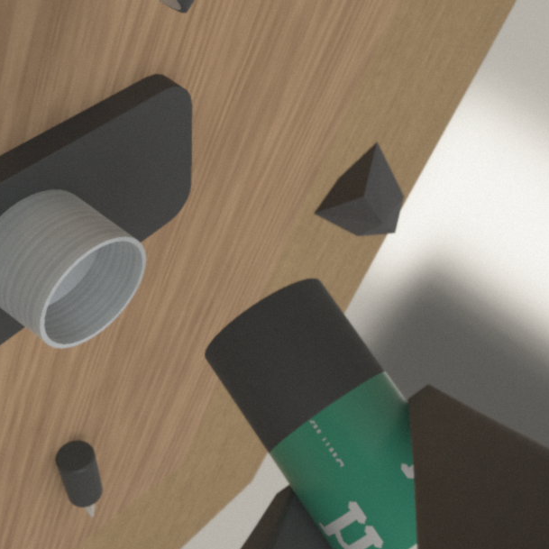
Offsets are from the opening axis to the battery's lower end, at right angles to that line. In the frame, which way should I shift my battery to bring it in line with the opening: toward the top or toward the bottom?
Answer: bottom
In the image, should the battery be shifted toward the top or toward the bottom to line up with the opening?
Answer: Toward the bottom
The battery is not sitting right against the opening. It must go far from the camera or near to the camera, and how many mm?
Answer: Far from the camera, by 25.5 mm.
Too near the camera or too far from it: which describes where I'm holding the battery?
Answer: Too near the camera.
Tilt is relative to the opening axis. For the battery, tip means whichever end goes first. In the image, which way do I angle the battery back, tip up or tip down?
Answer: Tip down
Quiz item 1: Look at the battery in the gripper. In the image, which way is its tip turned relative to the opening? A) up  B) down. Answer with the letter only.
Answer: A
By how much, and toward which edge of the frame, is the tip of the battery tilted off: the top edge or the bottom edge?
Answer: 19° toward the top edge
